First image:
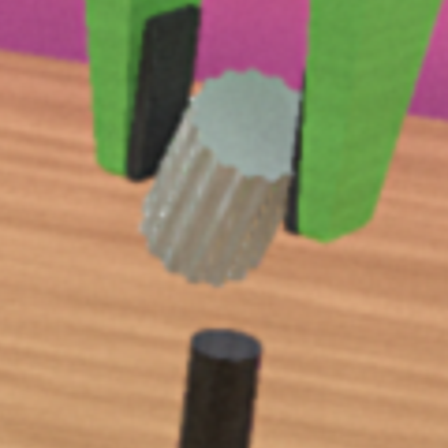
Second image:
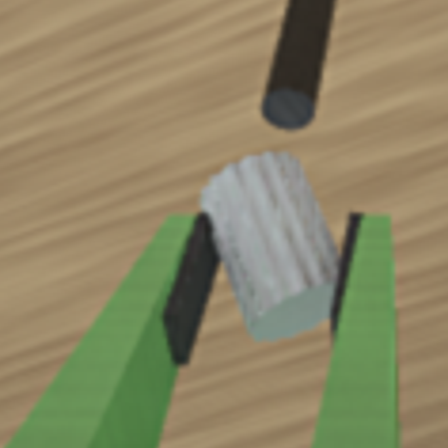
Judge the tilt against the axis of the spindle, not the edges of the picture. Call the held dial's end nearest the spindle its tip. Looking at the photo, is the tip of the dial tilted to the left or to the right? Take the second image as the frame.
To the left.
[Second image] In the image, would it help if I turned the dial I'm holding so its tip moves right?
Yes
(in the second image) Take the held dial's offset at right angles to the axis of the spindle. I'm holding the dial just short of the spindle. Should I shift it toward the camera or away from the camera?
I should shift it toward the camera.
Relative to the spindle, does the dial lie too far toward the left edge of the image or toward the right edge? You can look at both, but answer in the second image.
It lies too far toward the left edge.
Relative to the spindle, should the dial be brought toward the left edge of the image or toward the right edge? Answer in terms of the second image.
It should be brought toward the right edge.
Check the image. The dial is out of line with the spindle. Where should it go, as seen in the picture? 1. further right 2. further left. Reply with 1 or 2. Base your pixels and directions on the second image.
1
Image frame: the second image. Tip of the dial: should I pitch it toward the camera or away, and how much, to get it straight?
Away, 12°
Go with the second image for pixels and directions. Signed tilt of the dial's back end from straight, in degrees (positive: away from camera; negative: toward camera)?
+12°
